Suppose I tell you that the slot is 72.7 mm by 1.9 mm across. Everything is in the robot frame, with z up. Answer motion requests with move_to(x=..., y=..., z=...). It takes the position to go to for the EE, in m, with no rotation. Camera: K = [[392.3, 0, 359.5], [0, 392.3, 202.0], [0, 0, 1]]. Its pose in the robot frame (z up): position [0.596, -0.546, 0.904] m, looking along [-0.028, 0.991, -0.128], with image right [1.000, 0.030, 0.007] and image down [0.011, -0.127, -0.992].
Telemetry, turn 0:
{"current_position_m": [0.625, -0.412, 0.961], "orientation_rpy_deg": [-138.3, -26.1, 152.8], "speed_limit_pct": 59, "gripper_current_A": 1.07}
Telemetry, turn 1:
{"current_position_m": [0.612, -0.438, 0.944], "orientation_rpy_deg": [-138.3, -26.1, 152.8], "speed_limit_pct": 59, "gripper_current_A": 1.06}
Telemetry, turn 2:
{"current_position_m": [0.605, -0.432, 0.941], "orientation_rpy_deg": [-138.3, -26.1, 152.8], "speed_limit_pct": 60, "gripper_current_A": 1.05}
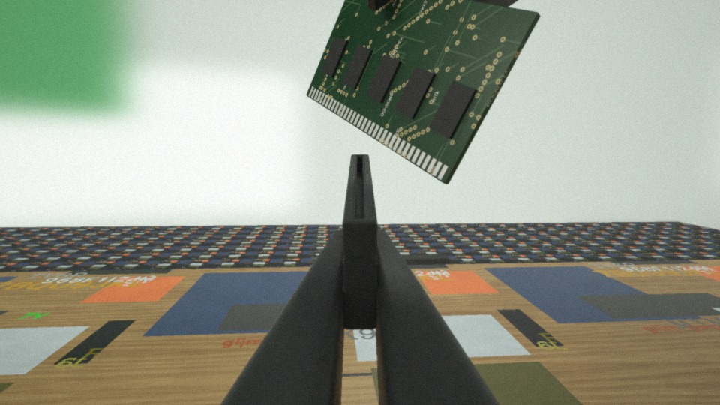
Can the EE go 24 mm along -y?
move_to(x=0.605, y=-0.456, z=0.941)
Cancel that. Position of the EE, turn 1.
[0.612, -0.438, 0.944]
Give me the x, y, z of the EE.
[0.605, -0.432, 0.941]
